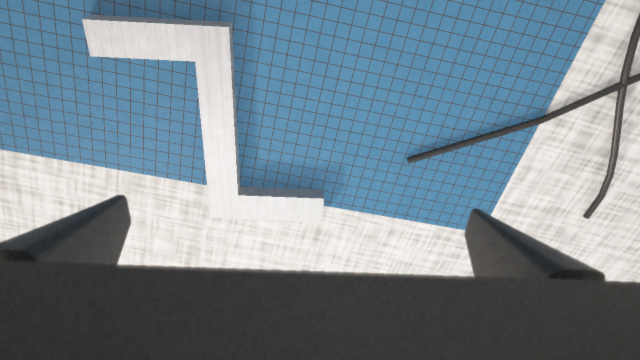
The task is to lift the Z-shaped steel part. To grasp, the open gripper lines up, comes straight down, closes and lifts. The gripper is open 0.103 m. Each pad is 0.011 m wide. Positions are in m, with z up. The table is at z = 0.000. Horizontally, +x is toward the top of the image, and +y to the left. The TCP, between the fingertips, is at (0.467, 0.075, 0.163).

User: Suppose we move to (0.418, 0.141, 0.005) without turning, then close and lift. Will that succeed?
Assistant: Yes

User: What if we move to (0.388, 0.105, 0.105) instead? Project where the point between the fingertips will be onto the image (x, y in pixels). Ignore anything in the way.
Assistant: (249, 270)

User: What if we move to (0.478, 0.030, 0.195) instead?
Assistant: (490, 258)

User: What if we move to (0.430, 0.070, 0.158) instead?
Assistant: (319, 289)

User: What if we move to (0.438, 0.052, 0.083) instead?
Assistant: (354, 162)
